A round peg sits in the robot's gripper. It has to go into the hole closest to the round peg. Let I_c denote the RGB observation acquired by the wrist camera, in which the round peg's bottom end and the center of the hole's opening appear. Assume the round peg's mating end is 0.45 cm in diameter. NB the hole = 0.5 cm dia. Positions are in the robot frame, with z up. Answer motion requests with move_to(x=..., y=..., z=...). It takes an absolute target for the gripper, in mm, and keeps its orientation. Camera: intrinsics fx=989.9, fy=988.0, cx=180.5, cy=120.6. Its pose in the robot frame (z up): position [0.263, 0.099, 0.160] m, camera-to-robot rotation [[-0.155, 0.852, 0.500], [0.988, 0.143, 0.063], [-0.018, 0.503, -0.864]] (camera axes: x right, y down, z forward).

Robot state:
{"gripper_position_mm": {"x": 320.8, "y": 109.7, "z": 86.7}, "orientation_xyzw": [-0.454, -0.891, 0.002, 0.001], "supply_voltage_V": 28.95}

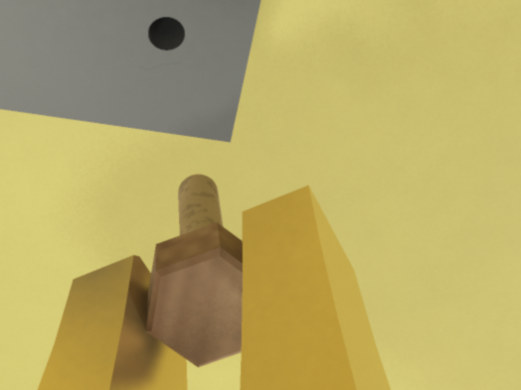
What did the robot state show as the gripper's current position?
{"x": 320.8, "y": 109.7, "z": 86.7}
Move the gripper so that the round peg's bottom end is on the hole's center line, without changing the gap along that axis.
move_to(x=315.2, y=104.4, z=86.7)
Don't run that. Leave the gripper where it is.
move_to(x=320.8, y=109.7, z=86.7)
